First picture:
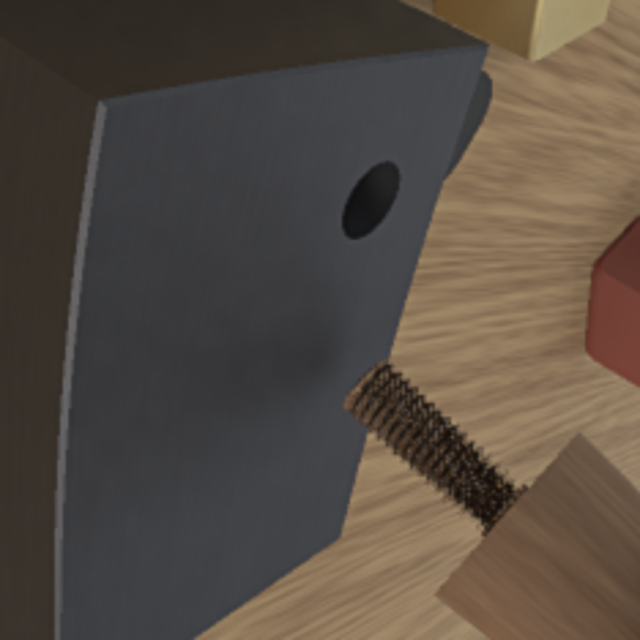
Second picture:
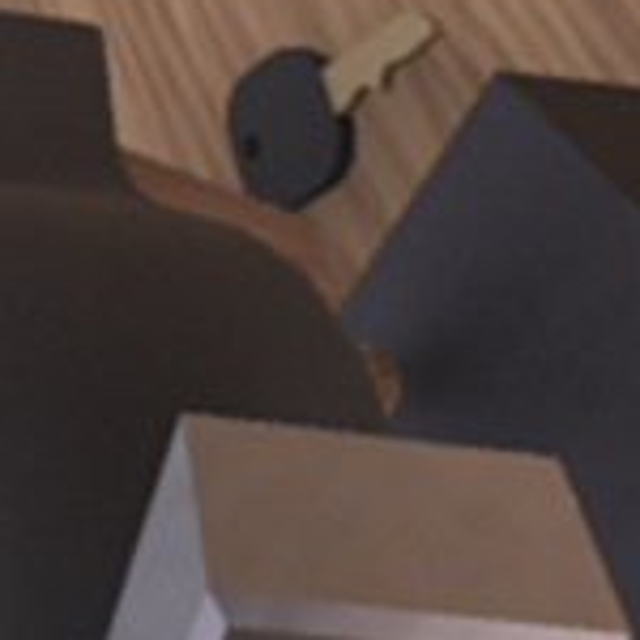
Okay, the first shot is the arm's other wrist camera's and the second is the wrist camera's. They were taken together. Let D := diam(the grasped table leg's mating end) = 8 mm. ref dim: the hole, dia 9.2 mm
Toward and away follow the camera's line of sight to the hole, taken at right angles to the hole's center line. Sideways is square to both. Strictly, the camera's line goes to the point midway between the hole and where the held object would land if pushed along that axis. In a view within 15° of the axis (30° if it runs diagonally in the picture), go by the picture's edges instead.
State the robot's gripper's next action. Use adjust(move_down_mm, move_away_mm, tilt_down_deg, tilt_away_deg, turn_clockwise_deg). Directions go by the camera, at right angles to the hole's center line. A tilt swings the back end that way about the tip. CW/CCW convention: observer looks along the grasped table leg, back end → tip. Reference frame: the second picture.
adjust(15.1, 16.5, 15, 10, 0)
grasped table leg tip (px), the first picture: (364, 382)
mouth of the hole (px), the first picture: (371, 200)
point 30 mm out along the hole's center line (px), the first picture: (606, 340)
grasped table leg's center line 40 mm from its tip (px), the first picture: (623, 615)
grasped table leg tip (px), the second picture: (368, 388)
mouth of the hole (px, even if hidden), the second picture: (310, 546)
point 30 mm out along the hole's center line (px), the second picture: (92, 573)
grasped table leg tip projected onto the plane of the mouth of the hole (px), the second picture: (394, 387)
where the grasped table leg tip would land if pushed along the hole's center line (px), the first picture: (339, 366)
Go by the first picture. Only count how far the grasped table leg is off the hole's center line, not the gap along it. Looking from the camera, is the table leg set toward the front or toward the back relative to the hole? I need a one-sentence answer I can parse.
It is set toward the back.
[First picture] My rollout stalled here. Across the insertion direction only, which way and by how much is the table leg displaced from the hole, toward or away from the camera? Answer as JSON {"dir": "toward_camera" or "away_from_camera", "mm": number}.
{"dir": "away_from_camera", "mm": 14.4}
